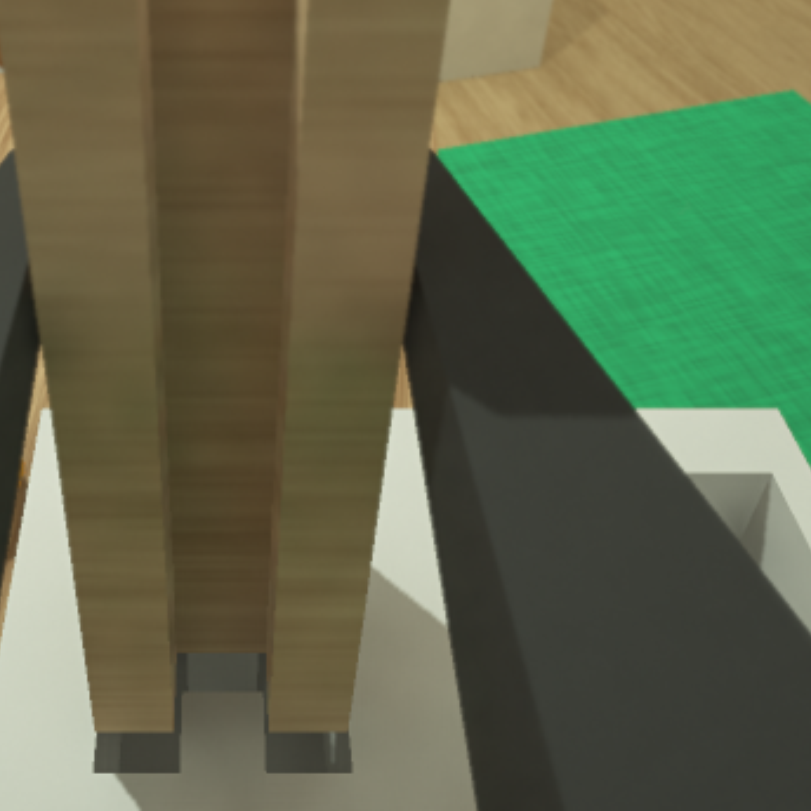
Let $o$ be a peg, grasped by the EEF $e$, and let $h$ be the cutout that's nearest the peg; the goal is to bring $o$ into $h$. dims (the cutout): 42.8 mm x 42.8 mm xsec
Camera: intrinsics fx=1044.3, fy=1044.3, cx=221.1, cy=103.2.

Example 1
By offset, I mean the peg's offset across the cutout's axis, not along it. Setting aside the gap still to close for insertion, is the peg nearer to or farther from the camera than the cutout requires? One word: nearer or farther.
farther

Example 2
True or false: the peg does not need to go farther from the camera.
True
